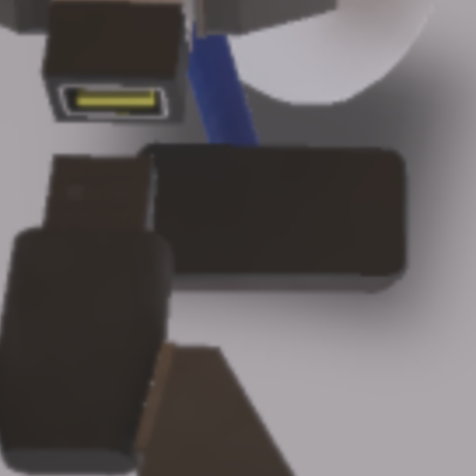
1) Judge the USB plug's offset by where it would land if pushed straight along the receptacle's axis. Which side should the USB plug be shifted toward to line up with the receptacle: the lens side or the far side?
the far side
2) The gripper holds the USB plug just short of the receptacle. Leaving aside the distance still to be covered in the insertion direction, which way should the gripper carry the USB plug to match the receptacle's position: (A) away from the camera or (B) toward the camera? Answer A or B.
A
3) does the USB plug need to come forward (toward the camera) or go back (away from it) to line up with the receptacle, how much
back, 3.5 mm
